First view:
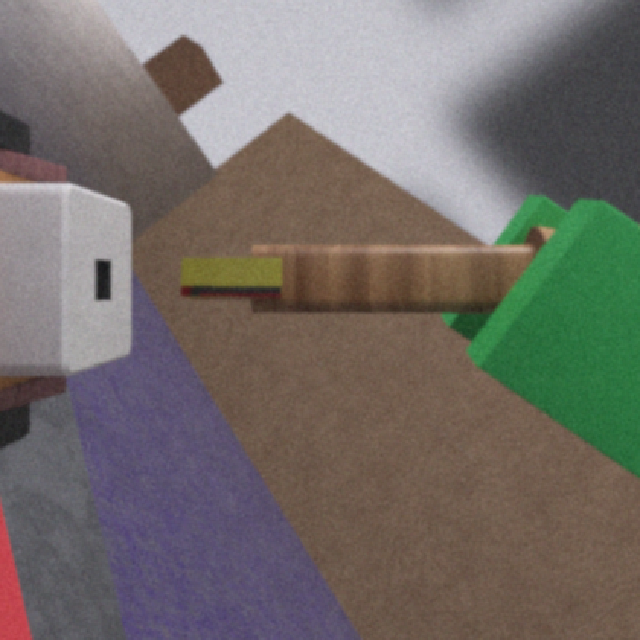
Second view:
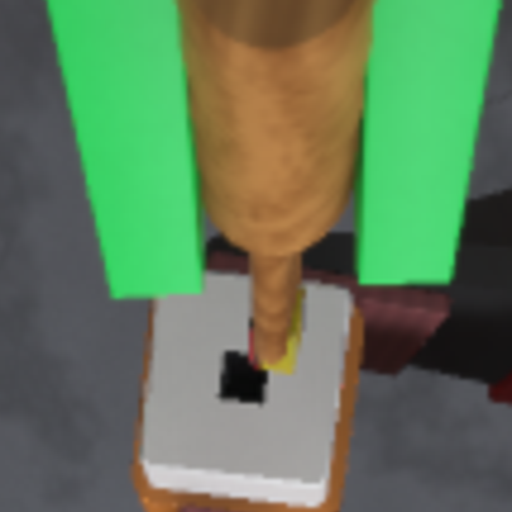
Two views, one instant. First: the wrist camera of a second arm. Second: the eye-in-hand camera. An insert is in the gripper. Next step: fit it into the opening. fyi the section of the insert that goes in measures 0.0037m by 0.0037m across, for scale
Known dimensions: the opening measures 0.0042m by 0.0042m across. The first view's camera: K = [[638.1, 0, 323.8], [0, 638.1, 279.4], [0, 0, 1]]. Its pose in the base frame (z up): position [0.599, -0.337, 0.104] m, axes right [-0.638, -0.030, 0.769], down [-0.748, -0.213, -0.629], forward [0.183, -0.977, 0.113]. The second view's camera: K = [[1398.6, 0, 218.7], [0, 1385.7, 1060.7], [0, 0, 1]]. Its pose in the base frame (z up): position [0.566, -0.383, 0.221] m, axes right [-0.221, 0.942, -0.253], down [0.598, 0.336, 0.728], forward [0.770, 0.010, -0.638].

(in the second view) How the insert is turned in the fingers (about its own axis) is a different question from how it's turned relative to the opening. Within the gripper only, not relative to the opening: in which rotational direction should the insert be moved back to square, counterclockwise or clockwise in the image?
Counterclockwise
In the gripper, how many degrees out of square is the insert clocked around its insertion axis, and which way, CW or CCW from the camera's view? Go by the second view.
14.8° CW
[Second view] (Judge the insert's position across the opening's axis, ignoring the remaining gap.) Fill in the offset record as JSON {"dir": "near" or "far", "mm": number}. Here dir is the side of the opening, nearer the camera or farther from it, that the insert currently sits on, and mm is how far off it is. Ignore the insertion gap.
{"dir": "near", "mm": 0.7}
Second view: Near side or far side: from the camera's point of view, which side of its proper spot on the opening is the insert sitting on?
Near side
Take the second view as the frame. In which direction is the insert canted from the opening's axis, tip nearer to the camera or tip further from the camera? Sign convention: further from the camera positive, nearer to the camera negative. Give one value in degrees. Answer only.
0.1
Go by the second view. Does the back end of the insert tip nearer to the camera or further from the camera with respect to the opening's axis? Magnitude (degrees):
Nearer, 0.1°
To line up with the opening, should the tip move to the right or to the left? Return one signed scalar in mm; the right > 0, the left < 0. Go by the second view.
-3.0
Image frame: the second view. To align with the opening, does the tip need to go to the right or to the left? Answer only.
Left
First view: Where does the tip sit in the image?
[185, 279]
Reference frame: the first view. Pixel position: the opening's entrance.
[103, 279]
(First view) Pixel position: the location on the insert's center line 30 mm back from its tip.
[496, 279]
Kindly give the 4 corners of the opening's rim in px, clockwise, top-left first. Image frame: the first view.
[95, 258], [110, 260], [110, 299], [95, 301]
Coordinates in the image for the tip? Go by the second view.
[276, 348]
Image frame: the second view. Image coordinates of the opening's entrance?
[244, 377]
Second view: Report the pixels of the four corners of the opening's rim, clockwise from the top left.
[224, 350], [270, 355], [264, 404], [218, 399]
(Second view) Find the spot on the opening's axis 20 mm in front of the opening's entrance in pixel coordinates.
[235, 296]
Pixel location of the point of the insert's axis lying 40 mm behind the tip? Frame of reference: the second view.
[276, 112]
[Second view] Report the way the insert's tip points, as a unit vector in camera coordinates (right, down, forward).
[0.04, -0.17, 0.98]
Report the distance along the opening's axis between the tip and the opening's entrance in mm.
9.3 mm
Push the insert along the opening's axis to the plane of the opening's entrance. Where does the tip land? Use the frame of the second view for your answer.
[277, 382]
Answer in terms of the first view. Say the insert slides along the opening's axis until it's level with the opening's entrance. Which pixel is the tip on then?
[91, 279]
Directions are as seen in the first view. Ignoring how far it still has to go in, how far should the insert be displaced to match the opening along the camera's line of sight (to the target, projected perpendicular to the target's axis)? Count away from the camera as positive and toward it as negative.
+3.1 mm
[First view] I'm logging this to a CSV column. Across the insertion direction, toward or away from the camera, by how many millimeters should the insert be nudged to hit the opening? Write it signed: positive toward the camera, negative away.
-3.1
